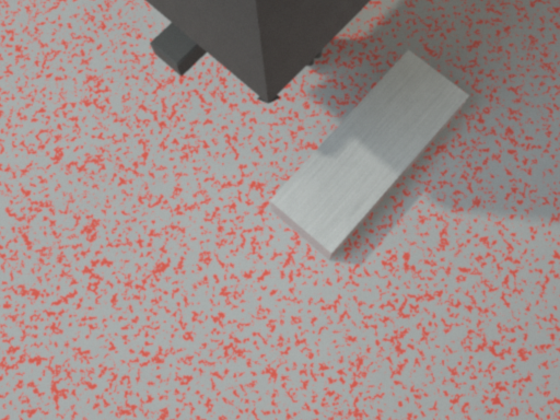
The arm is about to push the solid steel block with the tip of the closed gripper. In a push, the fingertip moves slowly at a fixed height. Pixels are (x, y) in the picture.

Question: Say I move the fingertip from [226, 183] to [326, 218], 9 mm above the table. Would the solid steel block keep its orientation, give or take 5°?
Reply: No
